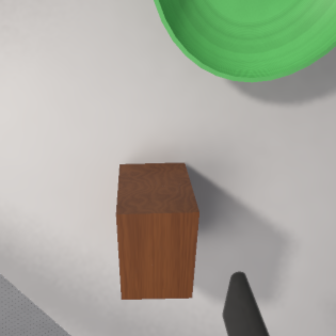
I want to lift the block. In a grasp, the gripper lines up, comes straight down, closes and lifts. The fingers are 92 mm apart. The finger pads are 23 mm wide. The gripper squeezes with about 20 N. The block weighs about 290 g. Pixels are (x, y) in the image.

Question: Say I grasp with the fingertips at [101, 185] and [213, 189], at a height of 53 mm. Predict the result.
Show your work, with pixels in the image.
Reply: Way in: clear.
The fingers overlap it by 41 mm from their tips.
Width at the pads: 60 mm
Once gripped, the pads press on it head-on.
Weight: about 290 g
Center of mass: [154, 228], 40 mm horizontally from the middle of where it's gripped
The pads can hold that.
Answer: It's held firmly, and lifts cleanly.
